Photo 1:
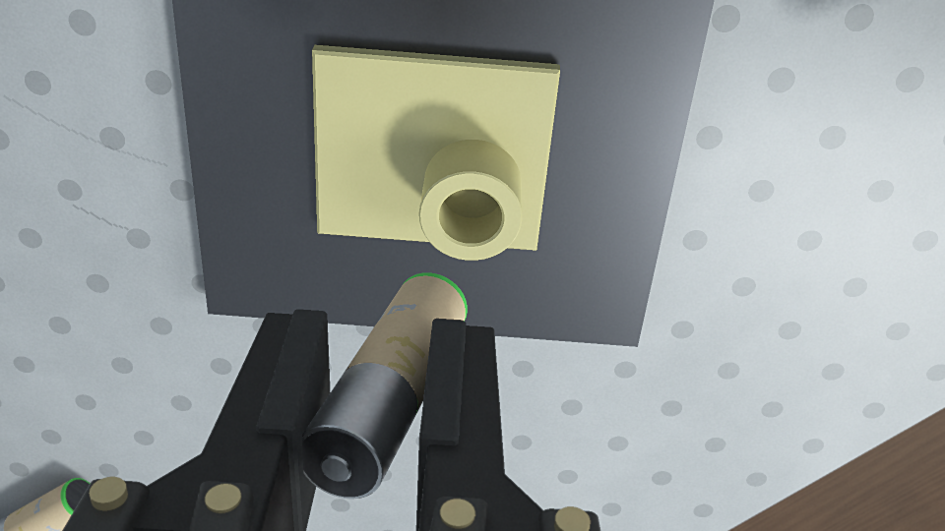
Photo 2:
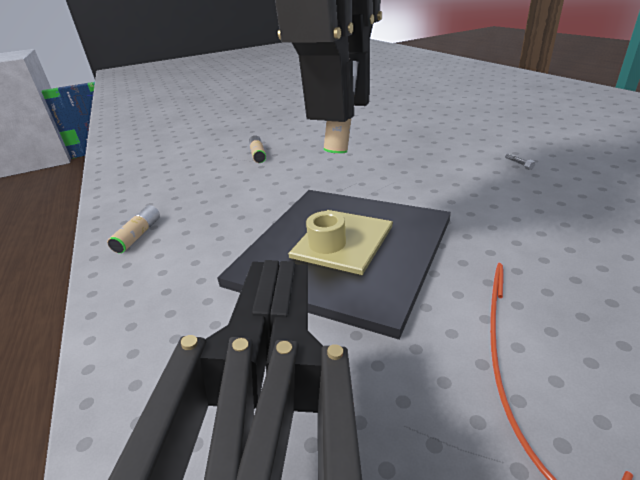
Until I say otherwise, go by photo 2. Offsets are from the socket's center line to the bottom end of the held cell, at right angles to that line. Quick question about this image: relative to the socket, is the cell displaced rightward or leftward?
It's displaced rightward.

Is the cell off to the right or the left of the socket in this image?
The right

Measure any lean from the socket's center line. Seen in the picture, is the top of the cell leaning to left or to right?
right

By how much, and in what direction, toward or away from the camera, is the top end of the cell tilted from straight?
10° away from the camera

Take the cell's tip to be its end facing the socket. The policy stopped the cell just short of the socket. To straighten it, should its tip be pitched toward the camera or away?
Its tip should be pitched away from the camera.

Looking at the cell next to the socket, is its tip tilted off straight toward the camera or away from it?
Its tip is tilted off toward the camera.

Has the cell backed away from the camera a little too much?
Yes

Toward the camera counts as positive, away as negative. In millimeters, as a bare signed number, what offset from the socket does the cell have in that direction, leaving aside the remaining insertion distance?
-2.4

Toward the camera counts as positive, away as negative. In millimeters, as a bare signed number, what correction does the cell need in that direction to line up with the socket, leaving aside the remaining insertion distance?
2.4
